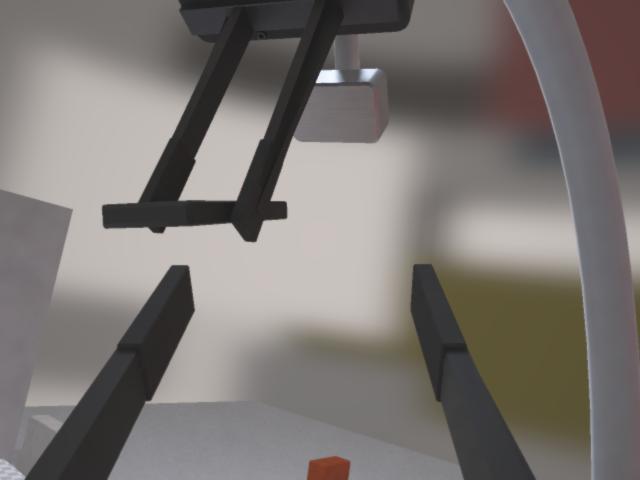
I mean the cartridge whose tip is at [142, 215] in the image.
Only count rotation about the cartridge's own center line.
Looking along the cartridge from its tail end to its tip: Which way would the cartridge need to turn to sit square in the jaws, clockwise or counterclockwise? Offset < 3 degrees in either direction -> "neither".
Counterclockwise
